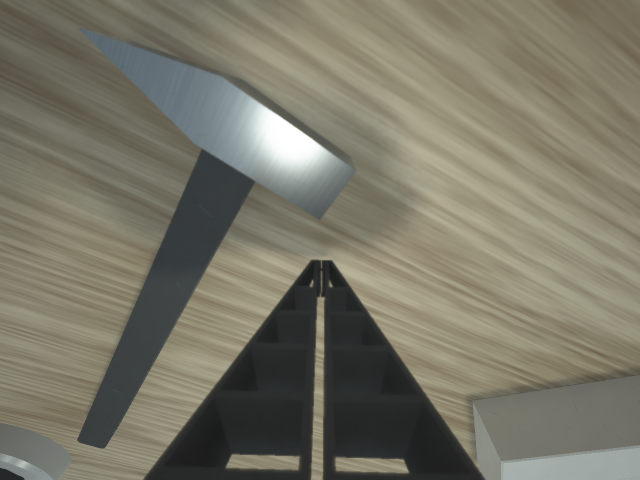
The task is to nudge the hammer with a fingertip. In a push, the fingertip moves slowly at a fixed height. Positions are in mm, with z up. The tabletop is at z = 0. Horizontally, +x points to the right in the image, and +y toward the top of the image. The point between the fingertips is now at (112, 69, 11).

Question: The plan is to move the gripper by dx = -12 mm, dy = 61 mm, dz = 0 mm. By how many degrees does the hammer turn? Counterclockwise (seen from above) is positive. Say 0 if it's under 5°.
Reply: 30

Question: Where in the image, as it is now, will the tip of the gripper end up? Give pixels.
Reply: (285, 118)

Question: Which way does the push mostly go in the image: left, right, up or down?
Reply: up

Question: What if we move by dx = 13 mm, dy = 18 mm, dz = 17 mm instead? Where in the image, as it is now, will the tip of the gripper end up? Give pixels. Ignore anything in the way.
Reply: (358, 254)

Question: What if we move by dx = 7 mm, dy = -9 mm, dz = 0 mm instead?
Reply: (337, 283)

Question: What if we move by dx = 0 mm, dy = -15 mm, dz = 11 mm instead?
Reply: (321, 310)

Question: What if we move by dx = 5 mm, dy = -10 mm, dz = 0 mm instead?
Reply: (331, 285)

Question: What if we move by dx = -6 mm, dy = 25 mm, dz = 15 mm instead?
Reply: (303, 235)
